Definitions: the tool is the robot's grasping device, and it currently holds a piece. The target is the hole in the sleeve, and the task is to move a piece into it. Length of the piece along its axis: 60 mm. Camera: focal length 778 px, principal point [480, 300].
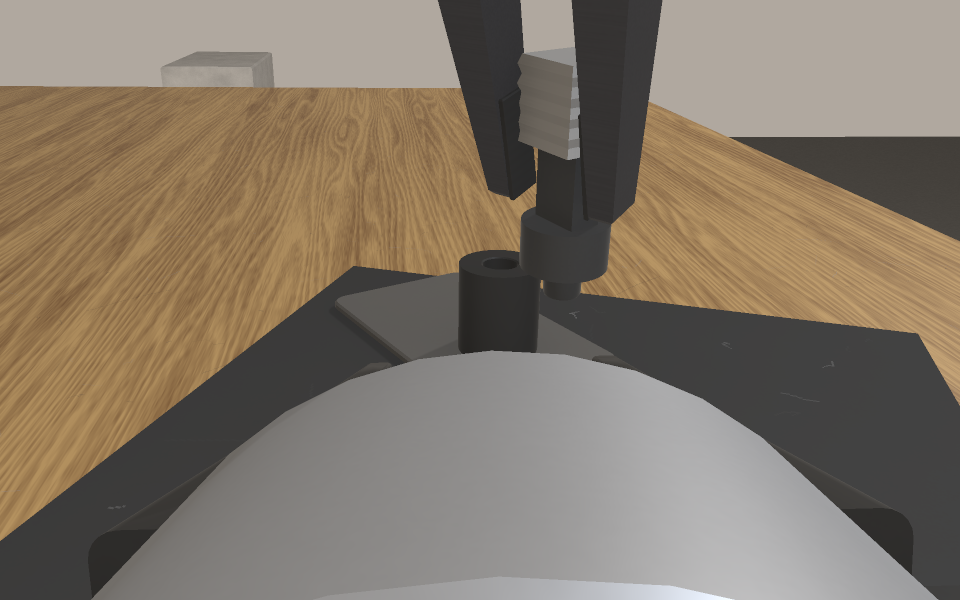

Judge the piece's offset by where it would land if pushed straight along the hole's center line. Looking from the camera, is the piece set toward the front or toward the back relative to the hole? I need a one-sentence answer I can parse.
It is set toward the front.
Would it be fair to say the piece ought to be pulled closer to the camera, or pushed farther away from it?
pushed
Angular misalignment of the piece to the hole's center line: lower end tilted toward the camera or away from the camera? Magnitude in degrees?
Away, 5 deg
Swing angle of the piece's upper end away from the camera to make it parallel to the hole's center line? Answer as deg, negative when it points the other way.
5
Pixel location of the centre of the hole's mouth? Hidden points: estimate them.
[500, 263]
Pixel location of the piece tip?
[561, 292]
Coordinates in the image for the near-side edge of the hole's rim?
[499, 269]
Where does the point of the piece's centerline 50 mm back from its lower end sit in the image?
[573, 99]
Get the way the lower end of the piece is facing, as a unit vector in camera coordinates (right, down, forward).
[-0.01, 0.89, 0.46]
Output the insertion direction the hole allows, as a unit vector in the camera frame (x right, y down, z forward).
[-0.02, 0.92, 0.38]
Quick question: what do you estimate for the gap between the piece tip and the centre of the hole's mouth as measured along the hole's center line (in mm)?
2 mm
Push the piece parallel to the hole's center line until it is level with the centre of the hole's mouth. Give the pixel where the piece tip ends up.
[561, 299]
